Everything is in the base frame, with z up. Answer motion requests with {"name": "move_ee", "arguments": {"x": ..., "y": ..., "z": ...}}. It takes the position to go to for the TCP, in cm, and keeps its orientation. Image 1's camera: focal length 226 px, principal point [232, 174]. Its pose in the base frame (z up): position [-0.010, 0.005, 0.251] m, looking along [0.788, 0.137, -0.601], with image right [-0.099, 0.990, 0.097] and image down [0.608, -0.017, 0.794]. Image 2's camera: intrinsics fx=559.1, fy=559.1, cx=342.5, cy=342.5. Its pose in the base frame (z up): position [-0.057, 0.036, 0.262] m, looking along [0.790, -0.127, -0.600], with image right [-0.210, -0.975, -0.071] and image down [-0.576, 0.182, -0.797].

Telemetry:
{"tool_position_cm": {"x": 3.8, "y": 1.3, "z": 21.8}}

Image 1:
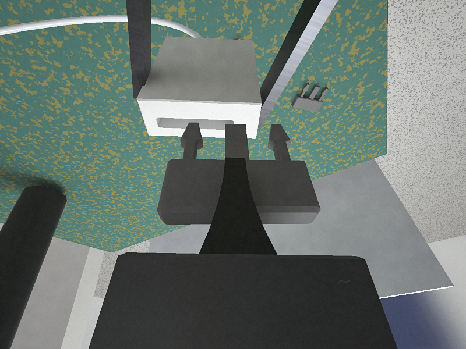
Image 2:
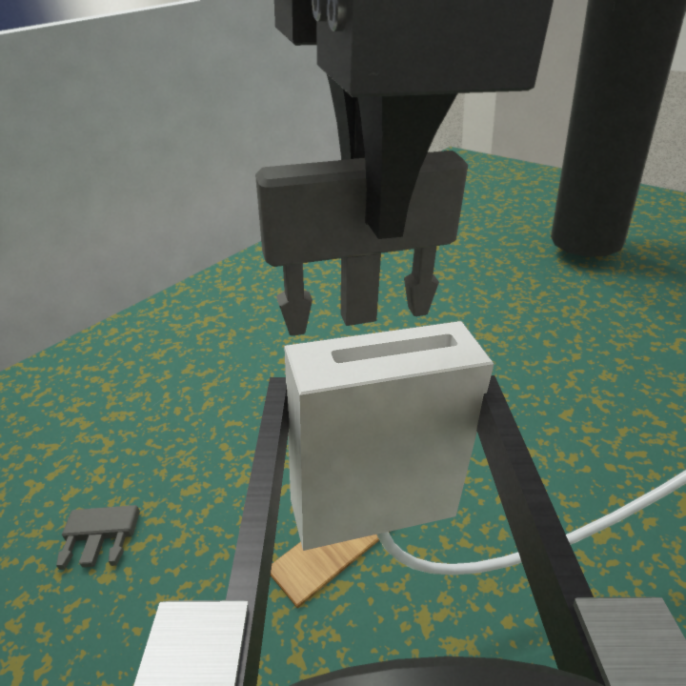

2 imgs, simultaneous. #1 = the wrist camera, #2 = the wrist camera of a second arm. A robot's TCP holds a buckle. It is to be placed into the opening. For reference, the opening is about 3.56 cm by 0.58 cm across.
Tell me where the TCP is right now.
{"x": 3.8, "y": 1.3, "z": 21.8}
